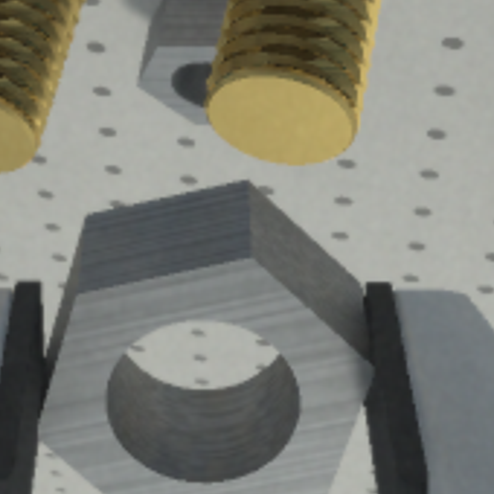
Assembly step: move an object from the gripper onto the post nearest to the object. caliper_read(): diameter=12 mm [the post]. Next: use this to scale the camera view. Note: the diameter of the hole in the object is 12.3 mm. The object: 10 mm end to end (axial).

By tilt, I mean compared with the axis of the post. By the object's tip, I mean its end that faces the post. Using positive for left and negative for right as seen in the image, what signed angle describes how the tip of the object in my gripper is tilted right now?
7°
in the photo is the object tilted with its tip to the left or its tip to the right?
left
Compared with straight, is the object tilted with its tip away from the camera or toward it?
It's tilted with its tip away from the camera.
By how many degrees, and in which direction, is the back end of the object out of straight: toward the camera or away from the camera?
29°, toward the camera
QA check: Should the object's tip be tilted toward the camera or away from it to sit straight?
The tip should be tilted 29° toward the camera.
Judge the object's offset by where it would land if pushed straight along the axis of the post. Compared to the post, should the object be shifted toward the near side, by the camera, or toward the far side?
Toward the far side, 0.6 mm.
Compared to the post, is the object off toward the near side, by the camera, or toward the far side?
Toward the near side, 0.6 mm.
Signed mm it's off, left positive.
2.5 mm
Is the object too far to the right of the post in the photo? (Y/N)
N
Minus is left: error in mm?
-2.5 mm
